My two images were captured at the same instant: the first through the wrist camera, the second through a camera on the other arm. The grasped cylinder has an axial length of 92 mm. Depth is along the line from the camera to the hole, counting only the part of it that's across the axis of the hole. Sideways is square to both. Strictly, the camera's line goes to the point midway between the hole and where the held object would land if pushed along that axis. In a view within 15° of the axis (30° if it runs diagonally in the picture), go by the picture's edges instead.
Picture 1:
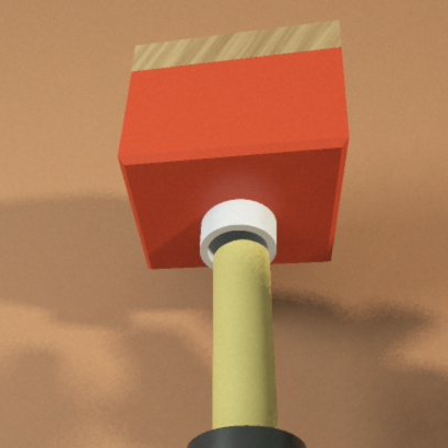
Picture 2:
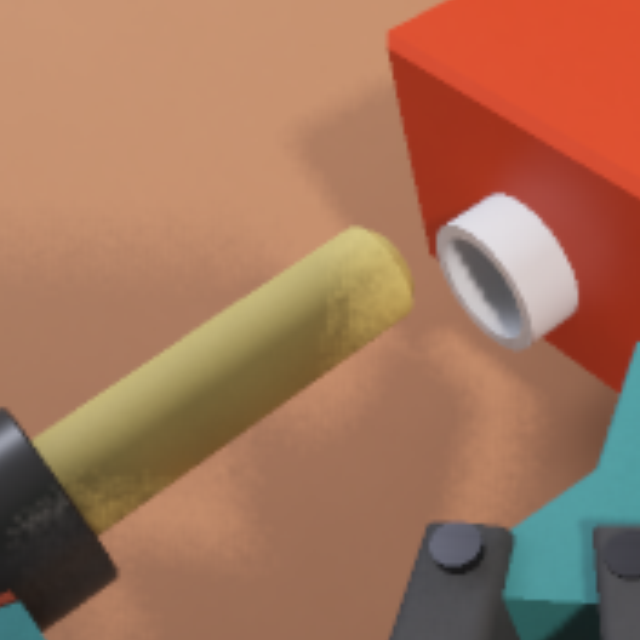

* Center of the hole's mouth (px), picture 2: (482,288)
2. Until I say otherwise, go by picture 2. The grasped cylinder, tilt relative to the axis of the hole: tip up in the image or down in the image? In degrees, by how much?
Up, 2°
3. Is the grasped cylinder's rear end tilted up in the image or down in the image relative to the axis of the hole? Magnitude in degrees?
Down, 2°
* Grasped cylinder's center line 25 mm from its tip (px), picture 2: (238,368)
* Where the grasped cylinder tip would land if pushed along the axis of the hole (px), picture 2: (475,209)
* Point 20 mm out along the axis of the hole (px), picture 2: (375,361)
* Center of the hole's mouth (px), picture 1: (237,251)
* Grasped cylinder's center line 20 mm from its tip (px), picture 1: (242,319)
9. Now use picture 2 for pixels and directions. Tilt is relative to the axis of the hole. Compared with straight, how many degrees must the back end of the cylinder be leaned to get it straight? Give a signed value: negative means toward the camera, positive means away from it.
+2°
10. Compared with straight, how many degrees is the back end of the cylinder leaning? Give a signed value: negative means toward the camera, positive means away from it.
-2°
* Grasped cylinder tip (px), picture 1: (241,253)
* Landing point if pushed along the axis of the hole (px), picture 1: (242,208)
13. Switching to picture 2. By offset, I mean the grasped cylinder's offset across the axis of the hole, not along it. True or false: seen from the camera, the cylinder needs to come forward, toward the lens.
False
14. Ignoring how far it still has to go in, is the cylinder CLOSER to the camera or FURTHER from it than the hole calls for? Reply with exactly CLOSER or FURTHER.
CLOSER
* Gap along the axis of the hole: 14.8 mm
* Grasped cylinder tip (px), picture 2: (390,263)
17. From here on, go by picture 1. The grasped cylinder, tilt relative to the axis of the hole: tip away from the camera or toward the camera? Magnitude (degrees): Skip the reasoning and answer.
0°
